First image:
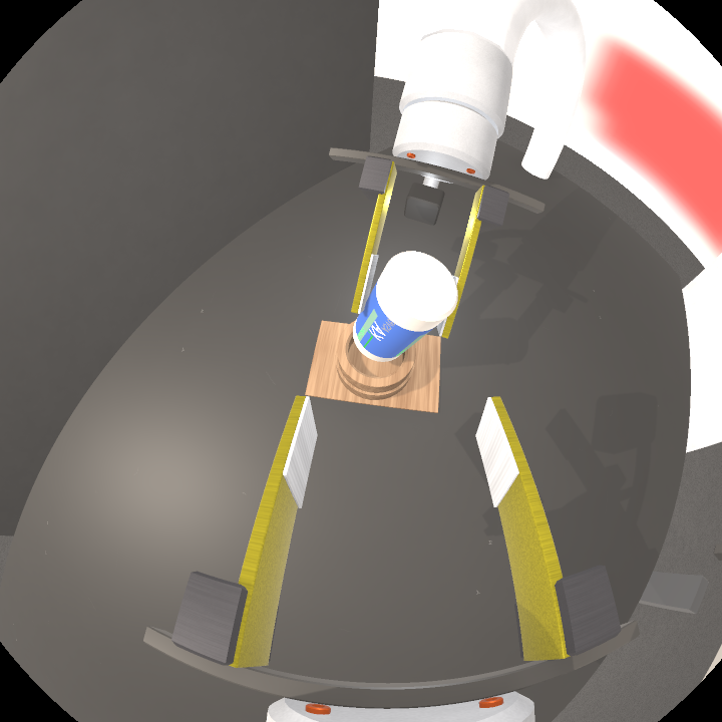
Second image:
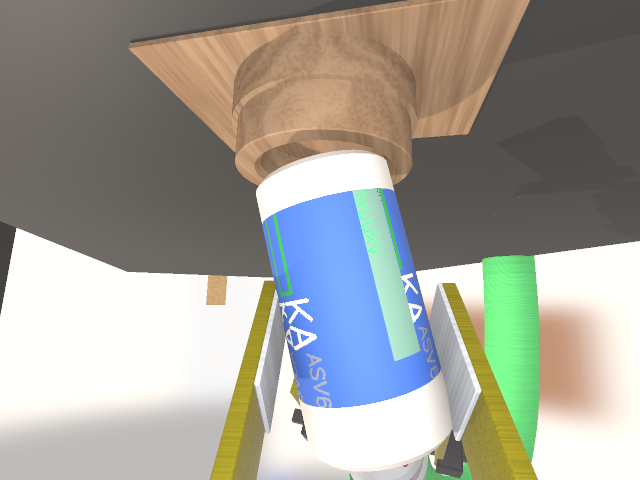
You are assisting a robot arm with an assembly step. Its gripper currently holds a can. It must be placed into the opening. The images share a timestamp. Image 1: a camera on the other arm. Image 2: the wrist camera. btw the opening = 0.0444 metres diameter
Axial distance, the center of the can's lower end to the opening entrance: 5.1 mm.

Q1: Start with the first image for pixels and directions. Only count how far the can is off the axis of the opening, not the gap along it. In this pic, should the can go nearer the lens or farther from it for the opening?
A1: Nearer
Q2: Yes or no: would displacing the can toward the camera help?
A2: Yes
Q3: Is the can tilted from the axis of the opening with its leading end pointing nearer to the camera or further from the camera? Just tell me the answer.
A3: Further
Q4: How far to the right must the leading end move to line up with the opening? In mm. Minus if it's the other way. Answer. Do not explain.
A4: -0.5
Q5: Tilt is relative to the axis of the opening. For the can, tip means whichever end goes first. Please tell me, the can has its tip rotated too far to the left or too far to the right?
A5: Too far to the left.
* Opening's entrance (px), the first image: (376,348)
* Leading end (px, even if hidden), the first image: (379,335)
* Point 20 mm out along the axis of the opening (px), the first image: (379,336)
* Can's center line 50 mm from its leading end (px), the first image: (403,307)
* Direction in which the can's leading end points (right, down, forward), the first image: [-0.25, 0.26, 0.93]
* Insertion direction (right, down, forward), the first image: [-0.04, 0.39, 0.92]
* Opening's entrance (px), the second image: (323,172)
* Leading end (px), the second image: (320,176)
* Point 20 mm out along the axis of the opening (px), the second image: (322,227)
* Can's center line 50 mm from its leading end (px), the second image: (356,329)
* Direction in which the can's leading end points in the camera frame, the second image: [-0.22, -0.97, 0.12]
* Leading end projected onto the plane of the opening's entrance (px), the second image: (320,161)
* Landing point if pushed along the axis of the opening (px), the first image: (379,338)
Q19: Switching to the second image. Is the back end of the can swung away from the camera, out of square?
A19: Yes
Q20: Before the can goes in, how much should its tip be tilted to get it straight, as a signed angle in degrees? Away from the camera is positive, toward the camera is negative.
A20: +3.3°
